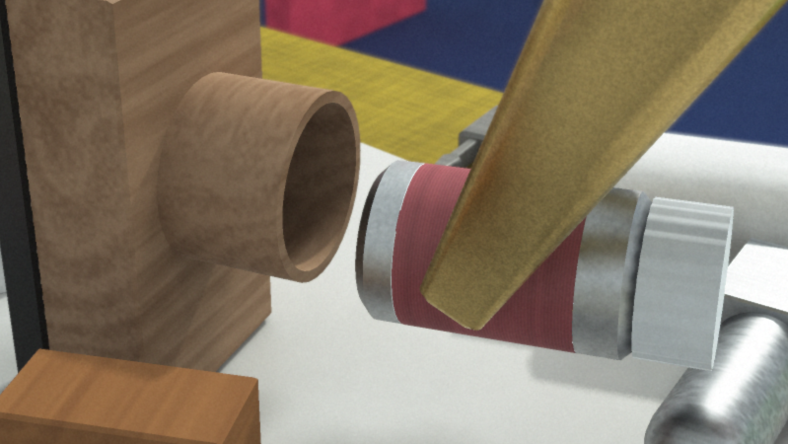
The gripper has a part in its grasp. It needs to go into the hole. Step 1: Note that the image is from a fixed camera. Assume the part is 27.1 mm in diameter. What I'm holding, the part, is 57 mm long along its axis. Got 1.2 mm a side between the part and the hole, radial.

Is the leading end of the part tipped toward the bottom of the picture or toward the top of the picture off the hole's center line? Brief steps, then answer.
Leading end at (378,238)
50 mm back along its center line: (679,282)
If it were straight, that would be at (675,298)
The difference has a component of 16.2 px toward the top of the picture
At about 6.42 px/mm, that's 16.2 / 6.42 = 2.5 mm
Its back end leans asin(2.5 / 50) = 3° that way, so its leading end points toward the bottom of the picture
Answer: down
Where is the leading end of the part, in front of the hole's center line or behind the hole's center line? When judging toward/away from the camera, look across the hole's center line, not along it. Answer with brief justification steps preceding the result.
Leading end at (378,238), hole at (321,187)
Gap along the axis ≈ 12.5 mm
Pushed straight in, it lands at (311,224)
Its miss has a component of 2.4 px toward the viewer
Scale that way ≈ 2.29 px/mm
Offset = 2.4 / 2.29 = 1.0 mm
Answer: in front
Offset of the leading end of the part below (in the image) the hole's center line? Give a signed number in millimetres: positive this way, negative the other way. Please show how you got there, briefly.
Leading end at (378,238), hole at (321,187)
Gap along the axis ≈ 12.5 mm
Pushed straight in, it lands at (311,224)
Its miss has a component of 38.7 px toward the bottom of the picture
Scale that way ≈ 5.81 px/mm
Offset = 38.7 / 5.81 = 6.7 mm
Answer: 6.7
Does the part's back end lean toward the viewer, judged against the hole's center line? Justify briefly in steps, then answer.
Leading end at (378,238)
50 mm back along its center line: (679,282)
If it were straight, that would be at (675,298)
The difference has a component of 2.2 px away from the viewer
At about 0.79 px/mm, that's 2.2 / 0.79 = 2.8 mm
Its back end leans asin(2.8 / 50) = 3° that way, so its leading end points toward the viewer
Answer: no
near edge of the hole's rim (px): (286,178)
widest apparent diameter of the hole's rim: 171 px
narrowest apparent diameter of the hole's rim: 67 px
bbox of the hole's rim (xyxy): [282, 102, 355, 270]
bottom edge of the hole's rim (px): (304,271)
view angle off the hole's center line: 67°
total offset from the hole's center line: 6.7 mm
